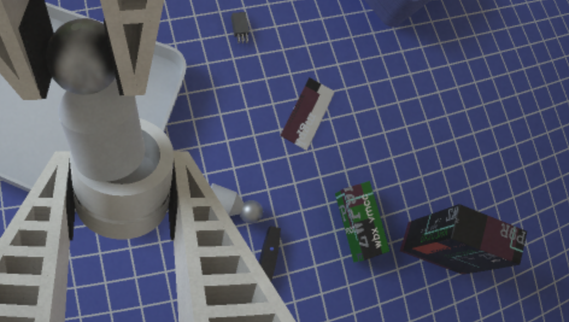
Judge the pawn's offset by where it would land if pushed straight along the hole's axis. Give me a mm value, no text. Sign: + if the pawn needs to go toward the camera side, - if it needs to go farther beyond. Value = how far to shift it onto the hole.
-1.7
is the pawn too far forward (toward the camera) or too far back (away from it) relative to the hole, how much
too far forward, 1.7 mm
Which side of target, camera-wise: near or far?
Near.
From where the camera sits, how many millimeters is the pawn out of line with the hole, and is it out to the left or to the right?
3.4 mm, to the left
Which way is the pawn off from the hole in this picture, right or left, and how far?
Left, 3.4 mm
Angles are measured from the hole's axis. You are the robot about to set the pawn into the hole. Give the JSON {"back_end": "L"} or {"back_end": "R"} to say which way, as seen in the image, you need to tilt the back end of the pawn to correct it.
{"back_end": "R"}
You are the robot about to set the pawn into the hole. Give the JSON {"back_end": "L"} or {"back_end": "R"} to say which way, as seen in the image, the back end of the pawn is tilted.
{"back_end": "L"}
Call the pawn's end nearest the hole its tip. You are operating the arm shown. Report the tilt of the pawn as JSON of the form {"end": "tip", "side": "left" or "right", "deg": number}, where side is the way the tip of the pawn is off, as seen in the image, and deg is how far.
{"end": "tip", "side": "right", "deg": 9}
